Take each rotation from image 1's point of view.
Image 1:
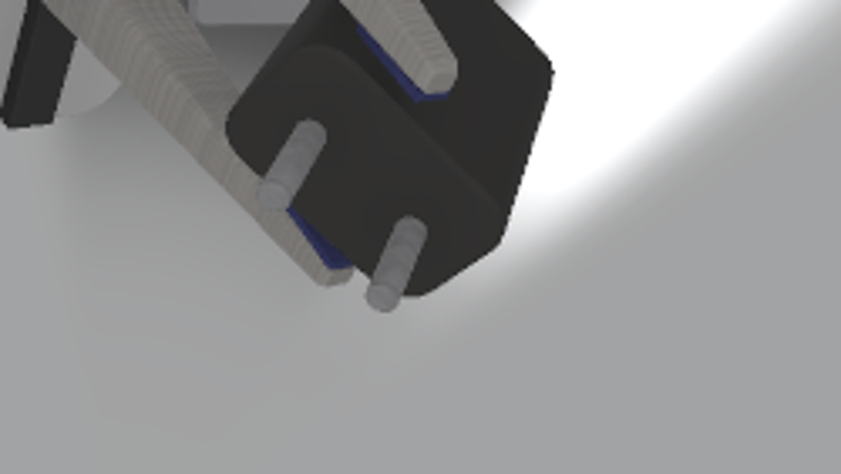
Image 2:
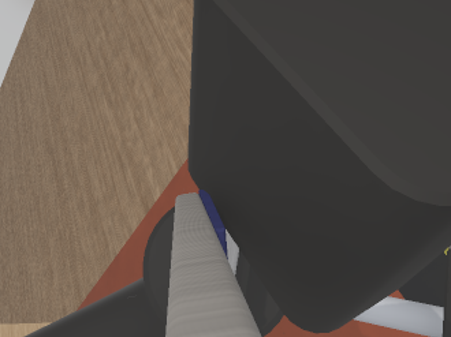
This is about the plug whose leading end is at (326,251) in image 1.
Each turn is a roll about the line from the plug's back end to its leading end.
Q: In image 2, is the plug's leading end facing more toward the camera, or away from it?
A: away
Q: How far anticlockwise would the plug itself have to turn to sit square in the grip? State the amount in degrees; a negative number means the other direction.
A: 21.0
